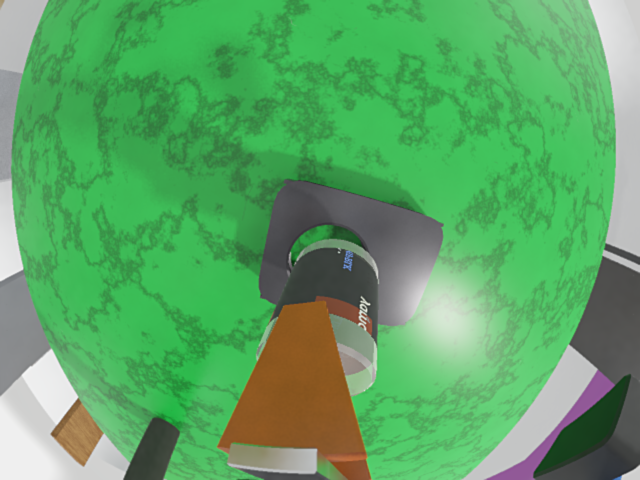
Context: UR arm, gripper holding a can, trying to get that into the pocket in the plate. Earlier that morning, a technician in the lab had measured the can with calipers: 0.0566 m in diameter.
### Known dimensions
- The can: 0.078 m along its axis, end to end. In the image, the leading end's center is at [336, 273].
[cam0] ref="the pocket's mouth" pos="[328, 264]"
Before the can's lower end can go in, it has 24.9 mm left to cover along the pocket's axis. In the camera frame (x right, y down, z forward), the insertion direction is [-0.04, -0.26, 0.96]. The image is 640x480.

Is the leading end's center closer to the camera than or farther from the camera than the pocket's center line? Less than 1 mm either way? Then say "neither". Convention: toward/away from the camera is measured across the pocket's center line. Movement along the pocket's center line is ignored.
closer
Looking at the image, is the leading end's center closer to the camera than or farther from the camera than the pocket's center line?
closer
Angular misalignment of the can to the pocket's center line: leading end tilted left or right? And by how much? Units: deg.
16 degrees right
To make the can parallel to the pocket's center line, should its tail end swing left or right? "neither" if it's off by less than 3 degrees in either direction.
right
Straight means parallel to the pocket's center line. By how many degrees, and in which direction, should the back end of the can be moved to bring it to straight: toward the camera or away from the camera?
13°, toward the camera
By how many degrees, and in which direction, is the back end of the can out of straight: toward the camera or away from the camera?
13°, away from the camera
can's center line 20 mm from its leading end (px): [332, 293]
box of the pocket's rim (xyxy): [288, 225, 367, 299]
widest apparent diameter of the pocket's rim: 79 px
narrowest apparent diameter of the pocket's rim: 74 px
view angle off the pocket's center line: 21 degrees
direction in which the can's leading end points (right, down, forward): [0.18, -0.50, 0.84]
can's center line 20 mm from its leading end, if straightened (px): [339, 286]
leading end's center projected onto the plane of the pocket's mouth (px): [333, 261]
